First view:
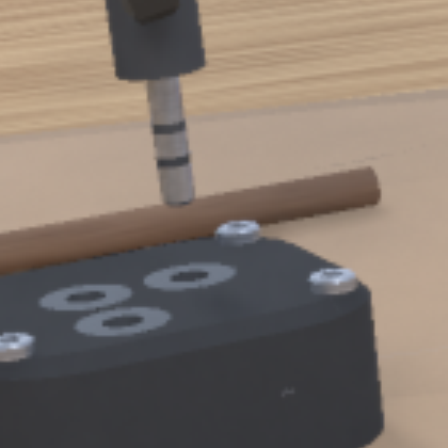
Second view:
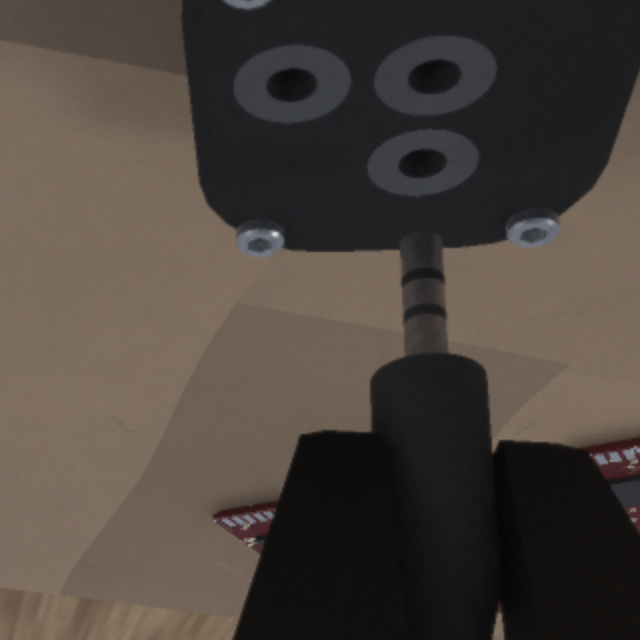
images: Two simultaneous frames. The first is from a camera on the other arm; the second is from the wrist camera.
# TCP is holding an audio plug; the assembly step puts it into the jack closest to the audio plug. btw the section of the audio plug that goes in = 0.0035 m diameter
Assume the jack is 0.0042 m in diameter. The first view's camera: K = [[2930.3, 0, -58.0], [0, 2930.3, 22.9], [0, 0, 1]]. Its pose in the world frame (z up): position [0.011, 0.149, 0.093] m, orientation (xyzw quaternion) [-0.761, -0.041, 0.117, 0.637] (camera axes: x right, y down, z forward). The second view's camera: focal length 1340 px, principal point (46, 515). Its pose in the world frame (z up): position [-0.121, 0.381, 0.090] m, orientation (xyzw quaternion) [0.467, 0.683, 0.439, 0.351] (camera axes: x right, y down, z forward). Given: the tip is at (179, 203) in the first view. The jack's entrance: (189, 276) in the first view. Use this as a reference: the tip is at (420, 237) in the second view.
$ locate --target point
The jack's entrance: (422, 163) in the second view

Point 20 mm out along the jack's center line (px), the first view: (167, 87)
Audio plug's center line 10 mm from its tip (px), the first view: (166, 108)
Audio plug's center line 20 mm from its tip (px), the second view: (431, 447)
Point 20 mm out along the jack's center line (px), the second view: (430, 364)
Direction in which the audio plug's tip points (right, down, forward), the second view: [0.07, -0.92, 0.39]
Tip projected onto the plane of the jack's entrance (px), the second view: (417, 161)
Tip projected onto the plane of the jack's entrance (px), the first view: (188, 278)

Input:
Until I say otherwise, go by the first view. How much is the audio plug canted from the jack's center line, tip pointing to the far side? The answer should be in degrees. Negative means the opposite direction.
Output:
0

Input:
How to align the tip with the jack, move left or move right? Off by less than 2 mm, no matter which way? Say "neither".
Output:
neither
